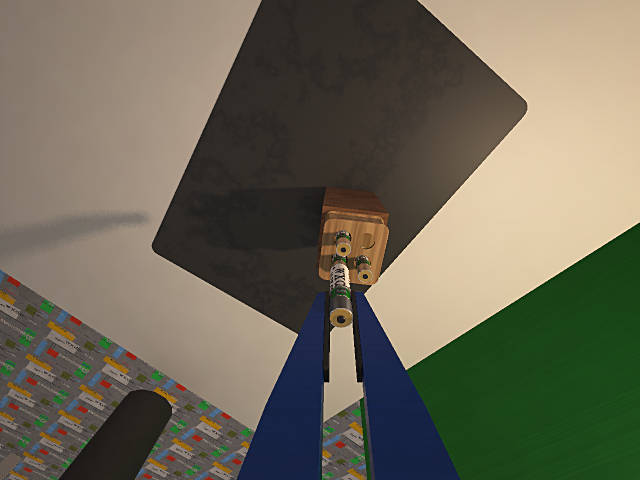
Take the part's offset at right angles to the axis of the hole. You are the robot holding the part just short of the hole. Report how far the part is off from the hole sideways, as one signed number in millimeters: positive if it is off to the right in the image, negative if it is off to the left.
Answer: -21 mm
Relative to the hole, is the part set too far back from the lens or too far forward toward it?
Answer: Too far forward toward the lens, 4 mm.
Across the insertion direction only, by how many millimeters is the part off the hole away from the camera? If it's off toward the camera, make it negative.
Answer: -4 mm
